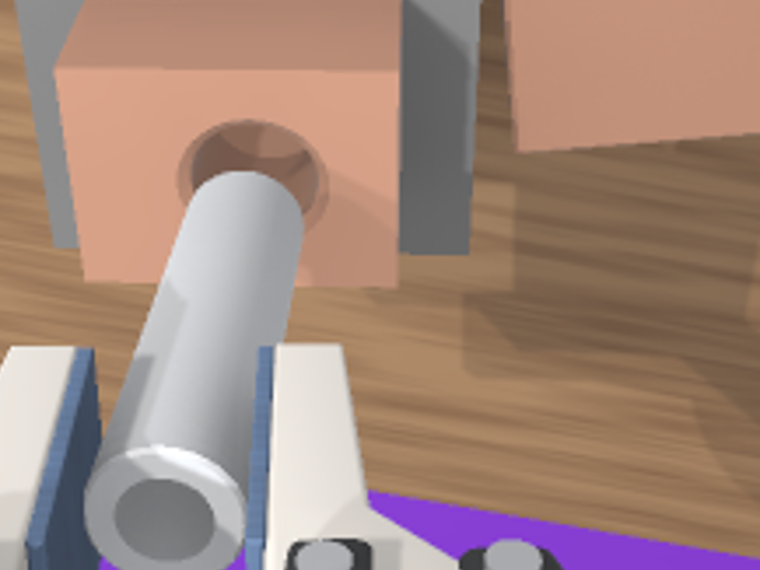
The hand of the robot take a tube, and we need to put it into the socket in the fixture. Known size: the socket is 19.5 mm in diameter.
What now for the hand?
Tilt the tube's back end 9.2° away from the camera, pivoting on its tip. Shift the tube 0.0021 m away from the camera. Then push it straight in.
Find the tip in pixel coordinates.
(244, 225)
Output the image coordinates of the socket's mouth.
(253, 185)
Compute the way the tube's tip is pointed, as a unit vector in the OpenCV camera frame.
[0.06, -0.43, 0.90]
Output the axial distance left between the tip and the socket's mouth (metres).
0.0135 m
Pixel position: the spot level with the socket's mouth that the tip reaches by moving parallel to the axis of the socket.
(254, 174)
